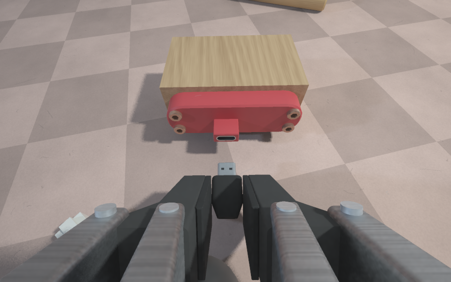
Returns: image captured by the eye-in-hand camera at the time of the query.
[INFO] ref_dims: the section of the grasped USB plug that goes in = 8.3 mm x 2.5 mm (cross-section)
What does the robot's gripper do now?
It's lined up and straight, so slide it straight in.
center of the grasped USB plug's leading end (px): [226, 163]
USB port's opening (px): [226, 138]
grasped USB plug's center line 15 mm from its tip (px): [227, 195]
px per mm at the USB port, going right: 2.0
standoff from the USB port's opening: 14.0 mm
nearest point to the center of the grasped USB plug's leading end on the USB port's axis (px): [226, 163]
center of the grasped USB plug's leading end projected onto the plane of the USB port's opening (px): [226, 138]
